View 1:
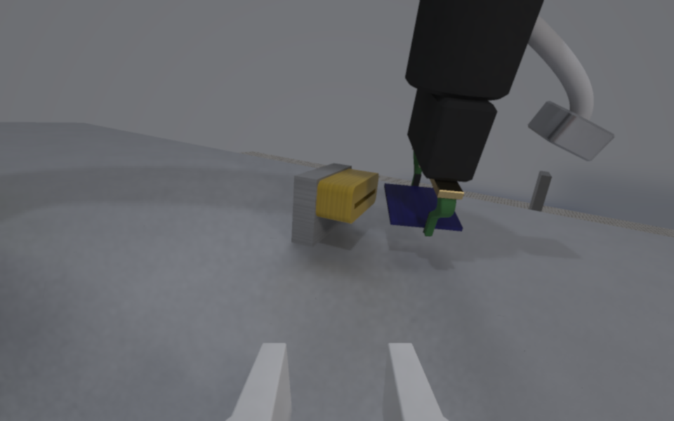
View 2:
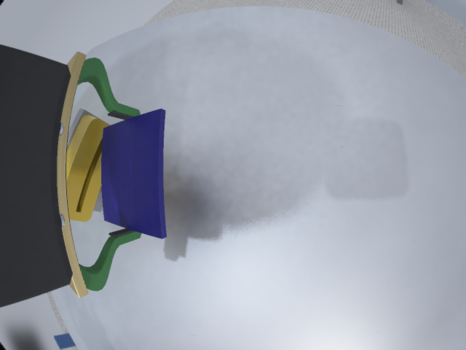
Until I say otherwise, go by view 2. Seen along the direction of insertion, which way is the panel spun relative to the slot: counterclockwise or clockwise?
It's spun counterclockwise.

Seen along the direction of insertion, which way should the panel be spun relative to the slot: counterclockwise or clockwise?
It should be spun clockwise.

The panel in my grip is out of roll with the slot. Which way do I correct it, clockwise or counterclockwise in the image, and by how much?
Clockwise, by 16°.

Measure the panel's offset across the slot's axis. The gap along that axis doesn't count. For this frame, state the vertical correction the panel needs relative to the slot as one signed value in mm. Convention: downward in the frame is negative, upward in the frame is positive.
-2.7 mm

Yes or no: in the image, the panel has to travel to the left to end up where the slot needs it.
Yes

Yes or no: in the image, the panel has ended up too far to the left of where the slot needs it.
No

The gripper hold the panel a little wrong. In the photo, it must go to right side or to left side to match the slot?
Left side

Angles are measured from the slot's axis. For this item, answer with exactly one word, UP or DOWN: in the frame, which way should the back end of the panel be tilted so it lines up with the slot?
DOWN

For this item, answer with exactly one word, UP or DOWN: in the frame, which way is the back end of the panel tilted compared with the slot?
UP

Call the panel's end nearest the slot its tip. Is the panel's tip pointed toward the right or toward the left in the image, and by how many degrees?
Toward the left, 16°
